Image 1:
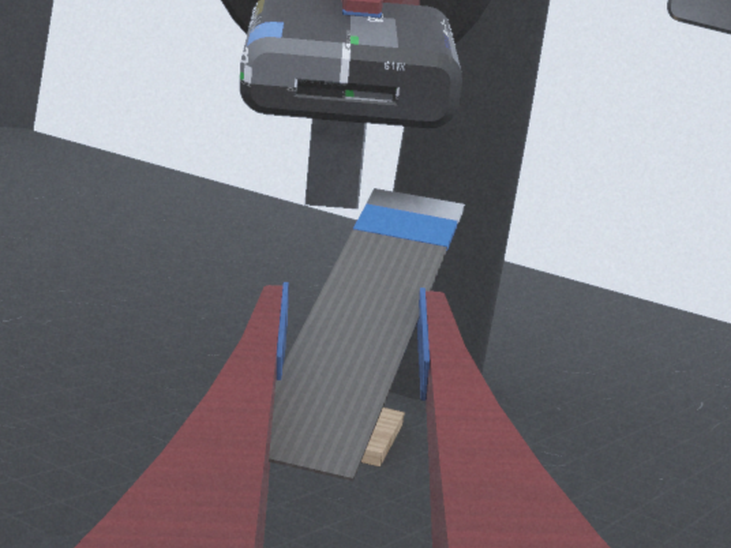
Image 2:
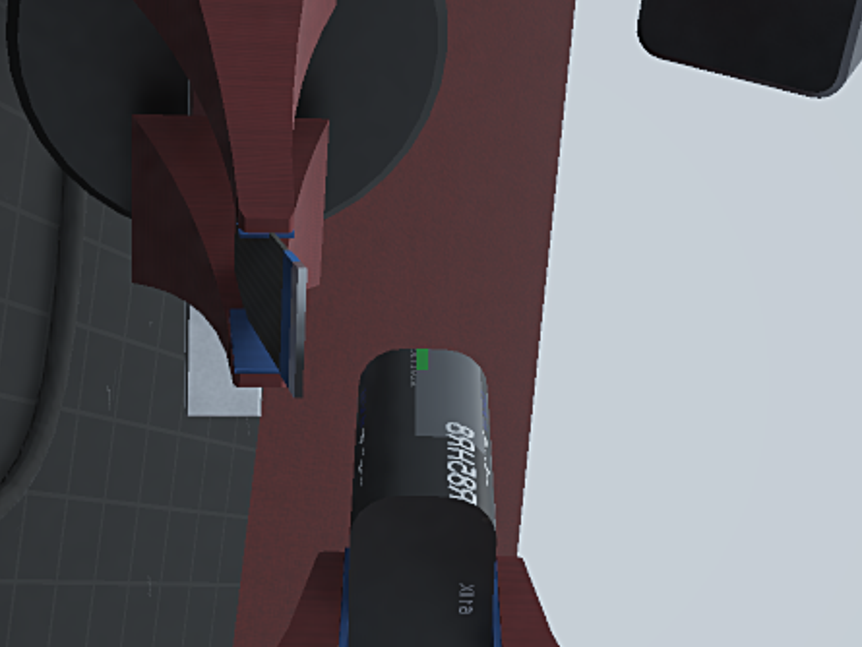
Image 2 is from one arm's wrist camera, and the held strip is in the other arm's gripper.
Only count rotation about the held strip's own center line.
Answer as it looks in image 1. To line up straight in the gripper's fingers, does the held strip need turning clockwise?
Yes
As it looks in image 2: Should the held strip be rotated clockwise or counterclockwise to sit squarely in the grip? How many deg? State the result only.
Counterclockwise, 2 deg
